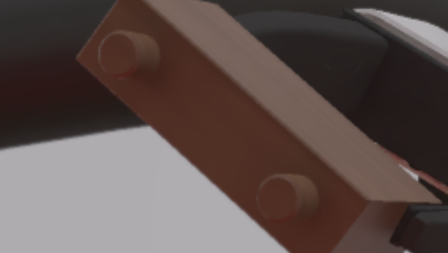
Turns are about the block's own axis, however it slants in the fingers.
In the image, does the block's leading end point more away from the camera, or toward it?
Toward

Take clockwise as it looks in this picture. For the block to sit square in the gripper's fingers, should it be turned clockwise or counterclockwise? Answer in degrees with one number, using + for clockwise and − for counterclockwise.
-9.4
